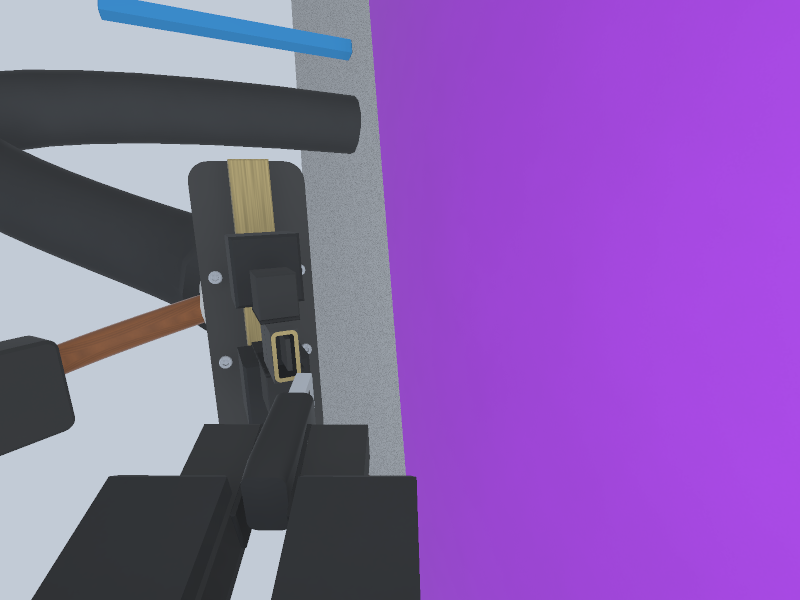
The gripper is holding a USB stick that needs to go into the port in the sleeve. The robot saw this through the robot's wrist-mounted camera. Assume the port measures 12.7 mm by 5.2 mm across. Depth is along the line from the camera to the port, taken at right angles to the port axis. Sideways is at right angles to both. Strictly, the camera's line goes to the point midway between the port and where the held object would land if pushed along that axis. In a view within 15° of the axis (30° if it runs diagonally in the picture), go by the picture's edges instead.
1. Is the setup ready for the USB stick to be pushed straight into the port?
No. Tilt the USB stick's rear end 26° to the right, pivoting on its leading end. Move the USB stick 11 mm nearer to the camera. Then push it straight in.
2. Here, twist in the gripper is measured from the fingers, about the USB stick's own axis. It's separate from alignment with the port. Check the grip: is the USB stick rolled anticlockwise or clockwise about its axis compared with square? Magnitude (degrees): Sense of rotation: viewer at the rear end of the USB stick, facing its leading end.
0°
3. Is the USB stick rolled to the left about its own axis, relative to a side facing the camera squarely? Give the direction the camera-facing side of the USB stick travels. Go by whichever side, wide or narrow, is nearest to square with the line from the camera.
Yes
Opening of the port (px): (286, 356)
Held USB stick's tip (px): (305, 390)
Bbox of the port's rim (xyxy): [275, 333, 297, 378]
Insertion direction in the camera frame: [-0.40, -0.17, 0.90]
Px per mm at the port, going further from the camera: 3.3
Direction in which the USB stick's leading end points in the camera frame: [0.00, -0.38, 0.93]
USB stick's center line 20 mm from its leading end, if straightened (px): (322, 418)
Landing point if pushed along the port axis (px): (303, 386)
